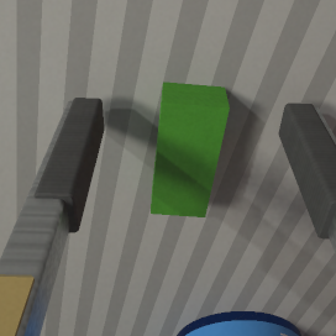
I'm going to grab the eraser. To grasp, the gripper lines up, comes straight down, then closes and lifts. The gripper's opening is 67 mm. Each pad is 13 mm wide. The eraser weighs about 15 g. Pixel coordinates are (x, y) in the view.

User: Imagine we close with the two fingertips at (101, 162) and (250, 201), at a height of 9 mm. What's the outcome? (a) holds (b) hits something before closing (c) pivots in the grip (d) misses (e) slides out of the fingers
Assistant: a
